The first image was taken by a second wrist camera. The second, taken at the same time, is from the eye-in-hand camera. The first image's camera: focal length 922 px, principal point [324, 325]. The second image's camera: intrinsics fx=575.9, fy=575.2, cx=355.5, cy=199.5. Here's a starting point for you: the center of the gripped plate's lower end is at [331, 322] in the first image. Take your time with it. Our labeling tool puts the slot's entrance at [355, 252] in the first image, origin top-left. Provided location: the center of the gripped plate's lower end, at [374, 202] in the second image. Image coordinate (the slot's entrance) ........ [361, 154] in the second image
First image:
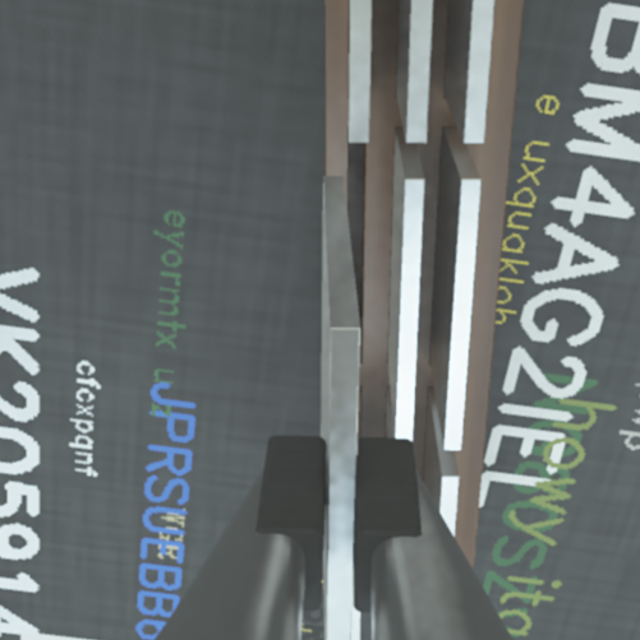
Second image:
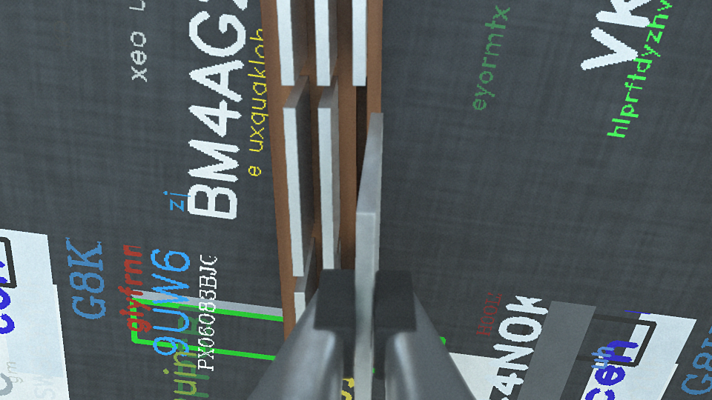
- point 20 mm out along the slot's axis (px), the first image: [355, 283]
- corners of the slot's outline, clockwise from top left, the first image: [348, 127], [366, 127], [362, 363], [346, 363]
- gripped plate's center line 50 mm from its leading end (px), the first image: [337, 450]
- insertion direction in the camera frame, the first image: [0.03, -0.44, 0.90]
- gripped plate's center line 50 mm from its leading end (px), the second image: [367, 285]
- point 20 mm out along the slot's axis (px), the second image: [360, 173]
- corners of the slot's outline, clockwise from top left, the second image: [355, 76], [367, 76], [366, 224], [356, 224]
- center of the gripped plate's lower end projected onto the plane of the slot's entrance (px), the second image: [374, 156]
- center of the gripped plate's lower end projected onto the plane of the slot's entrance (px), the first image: [334, 249]
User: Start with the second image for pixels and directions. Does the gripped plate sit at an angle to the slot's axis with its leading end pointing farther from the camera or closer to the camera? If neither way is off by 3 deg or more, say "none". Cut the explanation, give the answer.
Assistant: none
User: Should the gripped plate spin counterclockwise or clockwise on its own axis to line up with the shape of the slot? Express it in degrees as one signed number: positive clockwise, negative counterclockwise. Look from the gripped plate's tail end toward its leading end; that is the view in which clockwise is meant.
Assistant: -1
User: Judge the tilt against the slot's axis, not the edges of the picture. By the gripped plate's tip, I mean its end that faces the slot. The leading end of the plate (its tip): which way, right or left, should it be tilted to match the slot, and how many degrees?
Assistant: Left, 2°
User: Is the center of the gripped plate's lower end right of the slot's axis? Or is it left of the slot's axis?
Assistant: right
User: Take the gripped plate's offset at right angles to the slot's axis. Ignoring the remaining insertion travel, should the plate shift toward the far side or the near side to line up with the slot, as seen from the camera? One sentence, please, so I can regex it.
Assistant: It should shift toward the near side.
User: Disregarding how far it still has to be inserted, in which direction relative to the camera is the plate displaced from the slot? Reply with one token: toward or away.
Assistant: away
